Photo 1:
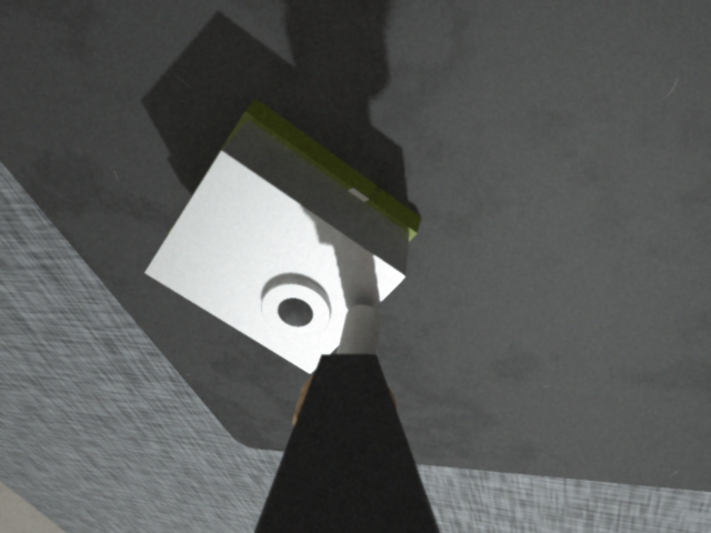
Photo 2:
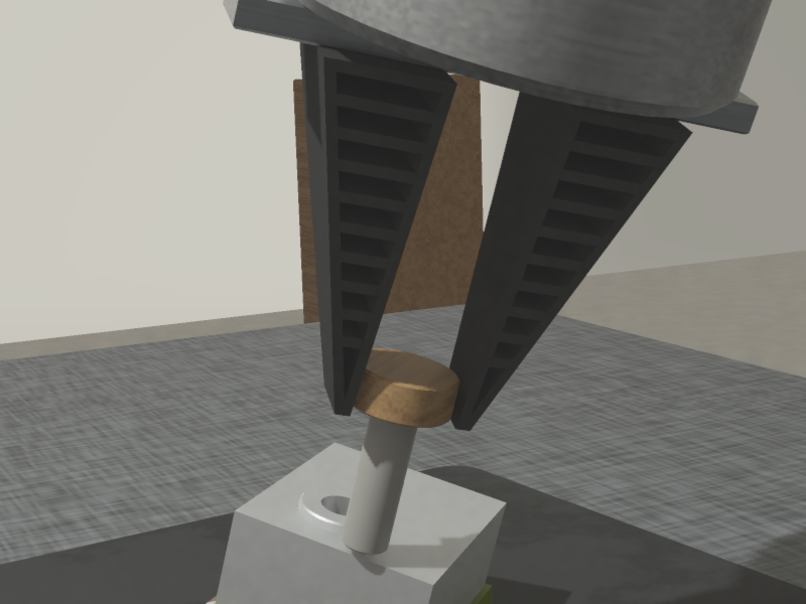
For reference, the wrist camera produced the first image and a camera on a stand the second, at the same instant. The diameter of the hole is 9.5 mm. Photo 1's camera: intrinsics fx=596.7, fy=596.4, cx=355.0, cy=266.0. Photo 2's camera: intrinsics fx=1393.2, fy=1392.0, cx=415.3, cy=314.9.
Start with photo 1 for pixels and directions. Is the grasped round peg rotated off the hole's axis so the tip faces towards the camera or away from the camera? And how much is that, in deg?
0°
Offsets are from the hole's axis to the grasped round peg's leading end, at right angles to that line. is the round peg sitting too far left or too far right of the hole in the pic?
too far right
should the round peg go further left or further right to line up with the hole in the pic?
further left
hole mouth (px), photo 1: [295, 312]
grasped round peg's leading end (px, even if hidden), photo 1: [363, 318]
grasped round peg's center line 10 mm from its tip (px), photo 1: [358, 344]
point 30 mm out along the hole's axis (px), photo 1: [266, 397]
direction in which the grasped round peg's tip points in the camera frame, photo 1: [0.12, -0.54, 0.83]
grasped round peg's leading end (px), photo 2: [364, 544]
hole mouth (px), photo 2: [343, 505]
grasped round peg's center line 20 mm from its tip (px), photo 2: [386, 450]
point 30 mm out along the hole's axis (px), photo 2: [375, 369]
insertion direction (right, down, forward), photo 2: [-0.23, 0.94, 0.26]
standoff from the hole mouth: 0.1 mm
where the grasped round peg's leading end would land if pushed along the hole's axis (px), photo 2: [363, 545]
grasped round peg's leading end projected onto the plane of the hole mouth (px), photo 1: [363, 317]
